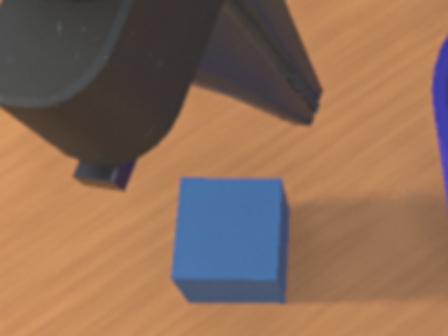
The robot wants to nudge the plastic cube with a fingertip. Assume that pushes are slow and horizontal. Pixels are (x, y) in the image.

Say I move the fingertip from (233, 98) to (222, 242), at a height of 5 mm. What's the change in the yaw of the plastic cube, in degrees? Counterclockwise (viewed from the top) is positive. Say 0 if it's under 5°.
44
